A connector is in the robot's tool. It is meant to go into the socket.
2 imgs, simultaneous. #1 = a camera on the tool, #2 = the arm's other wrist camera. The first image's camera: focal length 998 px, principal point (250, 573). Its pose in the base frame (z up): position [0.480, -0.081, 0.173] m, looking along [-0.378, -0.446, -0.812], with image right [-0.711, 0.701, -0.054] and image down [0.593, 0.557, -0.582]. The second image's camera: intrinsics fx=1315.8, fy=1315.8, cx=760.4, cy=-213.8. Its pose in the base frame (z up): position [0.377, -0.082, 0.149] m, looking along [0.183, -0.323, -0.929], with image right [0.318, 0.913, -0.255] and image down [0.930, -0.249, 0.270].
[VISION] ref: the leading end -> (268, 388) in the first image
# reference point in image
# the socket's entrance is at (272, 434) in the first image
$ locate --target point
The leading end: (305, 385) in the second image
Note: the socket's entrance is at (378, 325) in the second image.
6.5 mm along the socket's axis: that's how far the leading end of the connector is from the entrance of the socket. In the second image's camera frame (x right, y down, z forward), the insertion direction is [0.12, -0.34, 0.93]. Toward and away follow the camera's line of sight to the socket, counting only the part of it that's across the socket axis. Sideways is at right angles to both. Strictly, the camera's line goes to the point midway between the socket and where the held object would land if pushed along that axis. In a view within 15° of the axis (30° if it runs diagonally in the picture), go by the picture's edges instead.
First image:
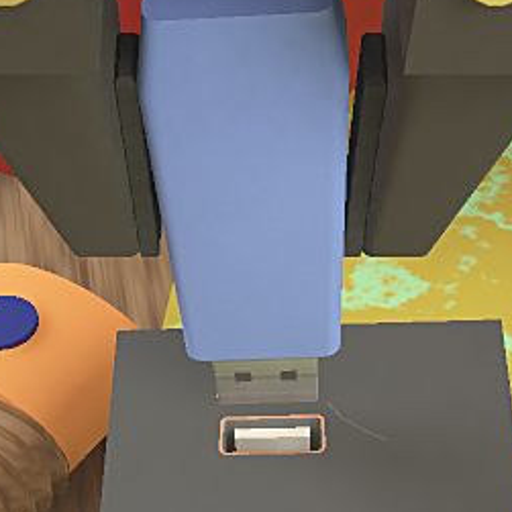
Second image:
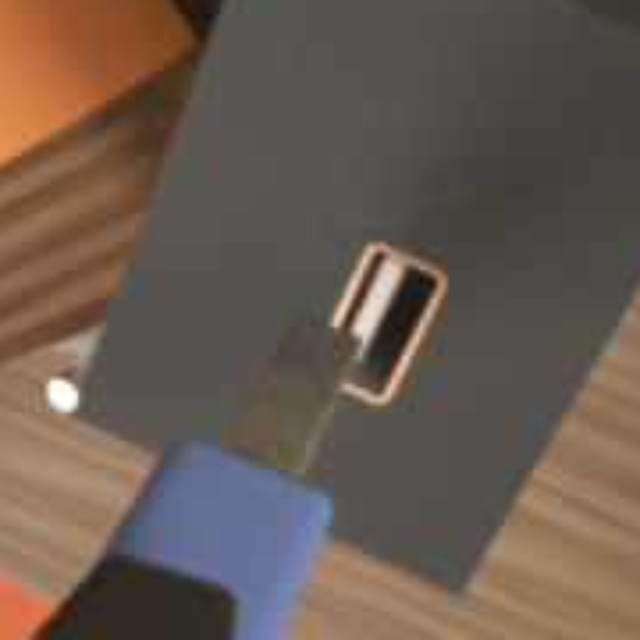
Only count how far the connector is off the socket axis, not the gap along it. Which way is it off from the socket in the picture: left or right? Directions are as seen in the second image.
Left
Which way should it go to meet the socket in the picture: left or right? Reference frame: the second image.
Right
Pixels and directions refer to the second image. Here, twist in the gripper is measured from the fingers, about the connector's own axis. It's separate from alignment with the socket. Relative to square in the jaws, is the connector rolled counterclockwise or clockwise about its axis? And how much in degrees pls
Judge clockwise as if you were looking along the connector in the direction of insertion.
0 degrees
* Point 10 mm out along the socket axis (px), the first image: (269, 386)
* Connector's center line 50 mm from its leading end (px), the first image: (239, 7)
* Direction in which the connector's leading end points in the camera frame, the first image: [0.06, 0.42, 0.91]
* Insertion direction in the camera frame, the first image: [0.06, 0.45, 0.89]
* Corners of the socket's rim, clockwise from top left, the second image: (375, 245), (443, 278), (381, 400), (317, 370)
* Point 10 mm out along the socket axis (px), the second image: (315, 441)
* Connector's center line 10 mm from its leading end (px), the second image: (235, 521)
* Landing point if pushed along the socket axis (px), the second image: (347, 313)
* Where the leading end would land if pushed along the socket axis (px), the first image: (270, 420)
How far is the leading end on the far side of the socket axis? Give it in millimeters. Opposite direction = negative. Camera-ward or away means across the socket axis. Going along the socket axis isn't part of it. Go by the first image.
2
